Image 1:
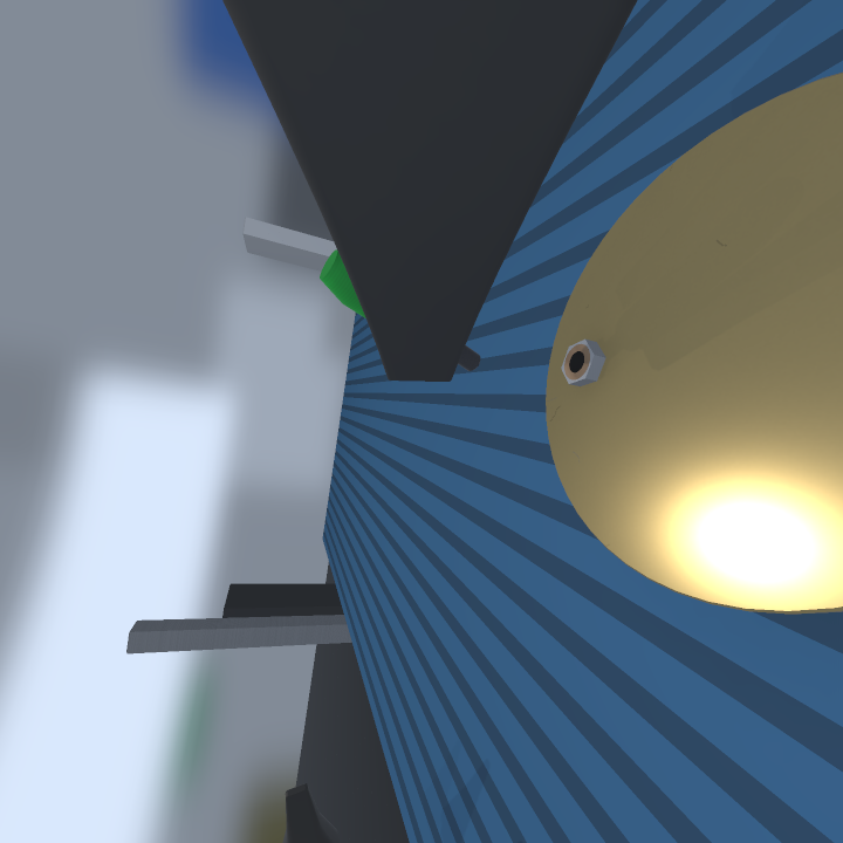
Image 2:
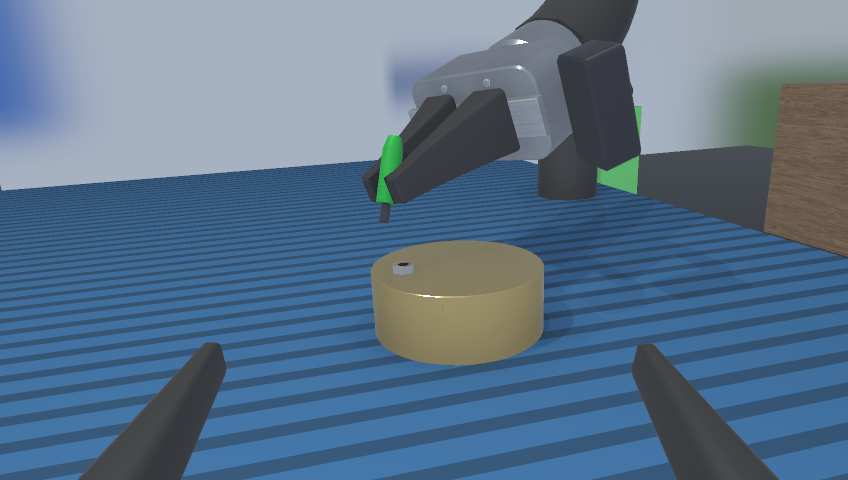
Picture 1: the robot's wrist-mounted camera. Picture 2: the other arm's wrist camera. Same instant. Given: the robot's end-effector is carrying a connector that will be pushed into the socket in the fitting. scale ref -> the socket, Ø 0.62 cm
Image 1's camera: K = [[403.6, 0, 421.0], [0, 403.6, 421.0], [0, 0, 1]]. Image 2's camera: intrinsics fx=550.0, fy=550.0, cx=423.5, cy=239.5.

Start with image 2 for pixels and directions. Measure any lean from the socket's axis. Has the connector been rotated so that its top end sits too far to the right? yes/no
yes
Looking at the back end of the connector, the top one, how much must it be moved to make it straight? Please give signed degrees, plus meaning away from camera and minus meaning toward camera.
-18.4°
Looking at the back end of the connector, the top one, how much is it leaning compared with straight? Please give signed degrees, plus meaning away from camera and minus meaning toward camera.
+18.4°
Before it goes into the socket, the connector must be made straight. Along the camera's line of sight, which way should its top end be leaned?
Toward the camera
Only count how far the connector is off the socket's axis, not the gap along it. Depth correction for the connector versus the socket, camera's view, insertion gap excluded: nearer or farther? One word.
farther
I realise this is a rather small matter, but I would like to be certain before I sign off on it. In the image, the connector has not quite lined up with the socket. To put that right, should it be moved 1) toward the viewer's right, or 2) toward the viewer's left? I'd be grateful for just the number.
1
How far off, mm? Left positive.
9.3 mm
